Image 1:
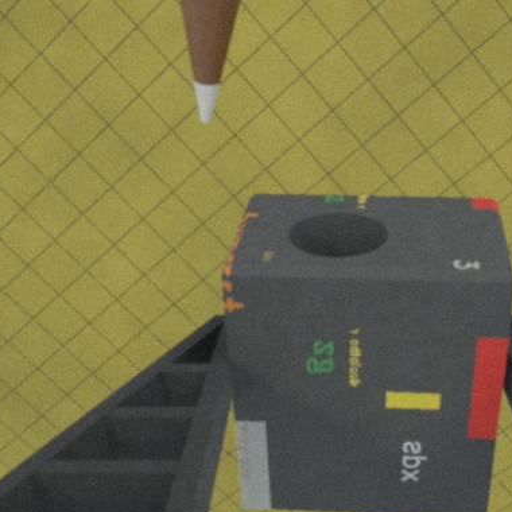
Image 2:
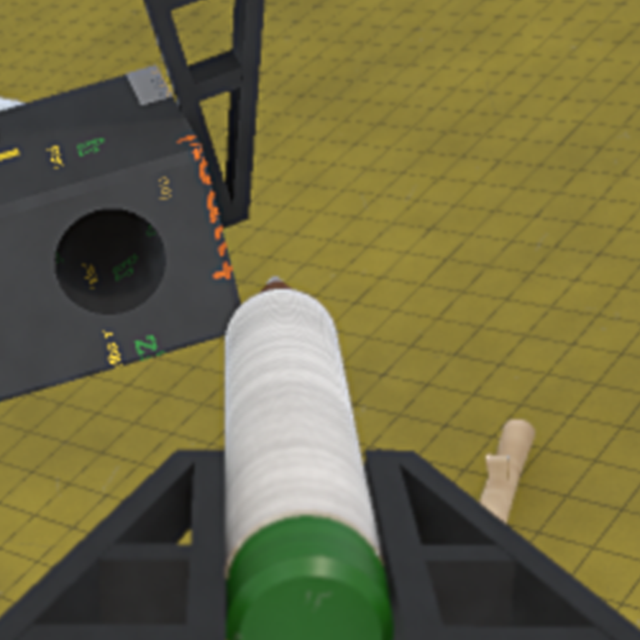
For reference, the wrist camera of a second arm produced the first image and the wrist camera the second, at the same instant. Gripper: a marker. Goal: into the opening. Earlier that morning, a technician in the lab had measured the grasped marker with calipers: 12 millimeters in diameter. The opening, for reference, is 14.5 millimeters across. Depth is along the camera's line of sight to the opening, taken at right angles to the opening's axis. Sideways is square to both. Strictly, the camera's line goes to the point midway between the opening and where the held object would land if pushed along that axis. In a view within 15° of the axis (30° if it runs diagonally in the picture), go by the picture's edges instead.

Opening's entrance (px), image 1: (338, 233)
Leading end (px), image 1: (205, 120)
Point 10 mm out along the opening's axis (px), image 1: (337, 168)
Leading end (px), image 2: (274, 281)
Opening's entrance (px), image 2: (110, 262)
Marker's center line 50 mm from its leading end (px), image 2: (289, 432)
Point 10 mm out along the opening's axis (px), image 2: (119, 290)
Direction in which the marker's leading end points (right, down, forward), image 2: [0.01, -0.40, 0.92]
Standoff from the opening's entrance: 15.7 mm
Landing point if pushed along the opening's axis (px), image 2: (251, 238)
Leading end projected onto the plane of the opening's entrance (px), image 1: (215, 224)
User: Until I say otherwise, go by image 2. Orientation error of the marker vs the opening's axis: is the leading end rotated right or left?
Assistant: Right
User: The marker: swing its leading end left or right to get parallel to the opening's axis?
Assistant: Left
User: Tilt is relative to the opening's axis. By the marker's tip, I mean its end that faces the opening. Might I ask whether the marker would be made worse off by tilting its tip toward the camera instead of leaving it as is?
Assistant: No
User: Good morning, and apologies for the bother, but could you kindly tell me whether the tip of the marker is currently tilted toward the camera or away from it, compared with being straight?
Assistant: Away
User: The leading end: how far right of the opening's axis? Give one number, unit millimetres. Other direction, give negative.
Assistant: 17.9
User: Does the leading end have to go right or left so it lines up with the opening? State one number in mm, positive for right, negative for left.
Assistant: -17.9
